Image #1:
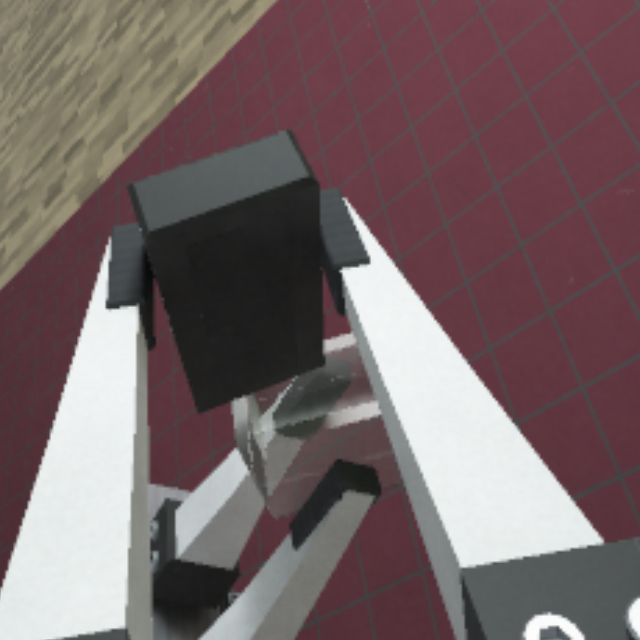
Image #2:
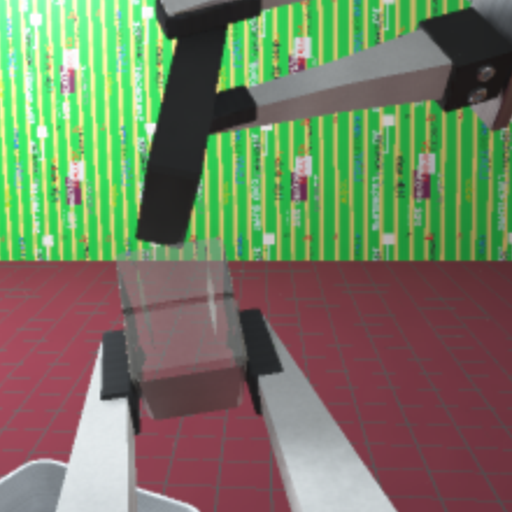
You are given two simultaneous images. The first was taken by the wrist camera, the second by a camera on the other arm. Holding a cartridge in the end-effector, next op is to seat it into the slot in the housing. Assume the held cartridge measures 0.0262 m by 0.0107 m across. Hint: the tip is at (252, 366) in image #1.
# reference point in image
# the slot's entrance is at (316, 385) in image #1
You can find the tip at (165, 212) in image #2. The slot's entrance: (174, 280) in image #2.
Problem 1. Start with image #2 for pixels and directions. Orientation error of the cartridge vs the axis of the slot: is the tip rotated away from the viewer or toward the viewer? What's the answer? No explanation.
Toward

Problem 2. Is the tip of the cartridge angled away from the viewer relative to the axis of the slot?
No

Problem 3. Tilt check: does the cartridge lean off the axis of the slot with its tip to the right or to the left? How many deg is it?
17° left

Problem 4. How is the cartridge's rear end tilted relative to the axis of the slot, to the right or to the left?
Right

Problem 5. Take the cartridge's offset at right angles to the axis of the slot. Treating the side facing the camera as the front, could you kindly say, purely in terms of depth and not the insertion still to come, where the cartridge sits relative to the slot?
In front of it

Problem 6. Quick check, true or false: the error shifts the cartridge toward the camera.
True

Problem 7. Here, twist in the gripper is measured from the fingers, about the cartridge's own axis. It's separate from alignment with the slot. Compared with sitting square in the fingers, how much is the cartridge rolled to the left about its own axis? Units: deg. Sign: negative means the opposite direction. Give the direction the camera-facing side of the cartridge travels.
-11

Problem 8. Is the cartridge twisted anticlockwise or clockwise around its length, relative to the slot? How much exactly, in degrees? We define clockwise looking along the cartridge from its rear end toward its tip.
11° anticlockwise

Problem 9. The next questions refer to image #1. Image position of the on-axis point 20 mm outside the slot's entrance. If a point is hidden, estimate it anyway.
(288, 319)

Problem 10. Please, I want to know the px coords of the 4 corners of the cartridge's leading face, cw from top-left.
(188, 367), (300, 325), (317, 364), (202, 409)

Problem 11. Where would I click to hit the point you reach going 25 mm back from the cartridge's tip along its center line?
(242, 307)

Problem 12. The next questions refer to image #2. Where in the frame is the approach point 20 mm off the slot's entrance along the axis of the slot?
(160, 197)

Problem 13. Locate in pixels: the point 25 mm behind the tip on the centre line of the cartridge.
(183, 124)

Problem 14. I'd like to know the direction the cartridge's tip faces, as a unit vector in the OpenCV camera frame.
[-0.19, 0.77, -0.61]

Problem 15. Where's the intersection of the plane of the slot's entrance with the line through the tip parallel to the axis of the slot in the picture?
(173, 261)

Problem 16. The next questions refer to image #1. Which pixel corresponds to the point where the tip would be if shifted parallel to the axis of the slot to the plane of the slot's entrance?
(268, 400)

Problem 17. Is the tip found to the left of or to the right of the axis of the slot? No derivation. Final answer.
Left

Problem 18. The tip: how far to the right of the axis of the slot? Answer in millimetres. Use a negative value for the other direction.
-10.1
